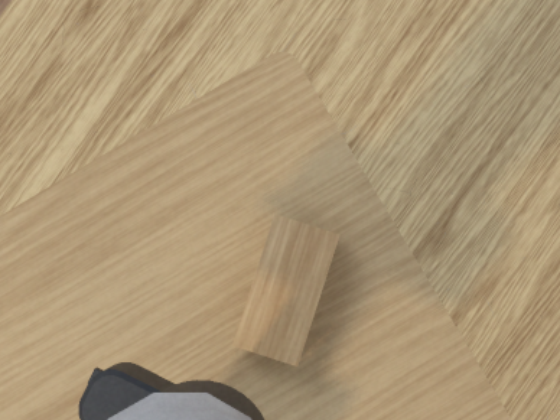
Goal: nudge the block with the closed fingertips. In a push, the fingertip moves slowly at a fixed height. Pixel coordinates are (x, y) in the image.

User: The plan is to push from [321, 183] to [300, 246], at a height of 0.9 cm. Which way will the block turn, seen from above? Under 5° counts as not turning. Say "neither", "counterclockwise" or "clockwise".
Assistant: neither
